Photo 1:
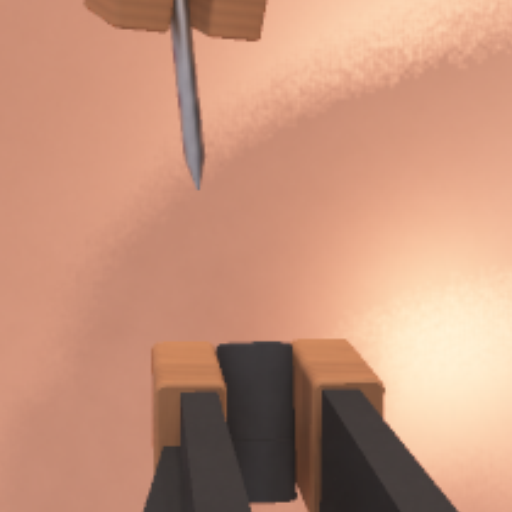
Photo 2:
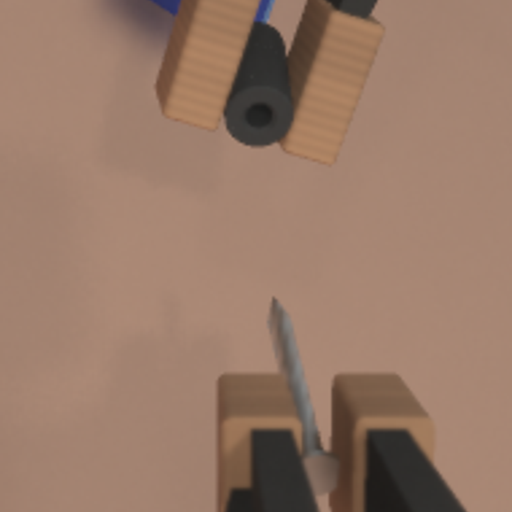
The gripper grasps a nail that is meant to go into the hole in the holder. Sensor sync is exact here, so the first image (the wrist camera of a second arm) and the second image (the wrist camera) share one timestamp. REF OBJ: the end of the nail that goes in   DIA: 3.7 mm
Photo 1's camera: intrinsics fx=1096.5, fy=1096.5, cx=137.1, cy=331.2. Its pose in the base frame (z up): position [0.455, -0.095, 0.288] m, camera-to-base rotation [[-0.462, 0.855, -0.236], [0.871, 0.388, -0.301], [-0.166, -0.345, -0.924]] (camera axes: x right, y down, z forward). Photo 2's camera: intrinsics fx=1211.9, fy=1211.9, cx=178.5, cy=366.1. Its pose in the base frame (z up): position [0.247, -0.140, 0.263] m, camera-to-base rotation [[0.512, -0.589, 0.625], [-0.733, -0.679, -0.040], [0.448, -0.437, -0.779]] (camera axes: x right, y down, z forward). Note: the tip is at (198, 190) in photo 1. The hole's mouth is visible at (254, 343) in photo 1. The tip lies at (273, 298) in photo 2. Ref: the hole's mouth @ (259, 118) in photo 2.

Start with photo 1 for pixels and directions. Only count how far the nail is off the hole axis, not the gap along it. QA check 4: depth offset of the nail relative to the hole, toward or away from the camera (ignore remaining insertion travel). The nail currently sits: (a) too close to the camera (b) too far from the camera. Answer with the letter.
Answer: b

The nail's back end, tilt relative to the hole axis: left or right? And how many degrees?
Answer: Left, 5°

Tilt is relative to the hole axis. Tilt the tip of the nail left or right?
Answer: Left
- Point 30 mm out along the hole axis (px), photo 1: (248, 153)
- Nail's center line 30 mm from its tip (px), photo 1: (179, 17)
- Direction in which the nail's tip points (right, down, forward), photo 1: [0.10, 0.99, -0.03]
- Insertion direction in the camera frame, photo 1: [0.02, 1.00, -0.07]
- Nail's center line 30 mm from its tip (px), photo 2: (304, 427)
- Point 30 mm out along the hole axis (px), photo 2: (268, 221)
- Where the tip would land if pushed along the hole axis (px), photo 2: (265, 202)
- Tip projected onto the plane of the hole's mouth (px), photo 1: (202, 350)
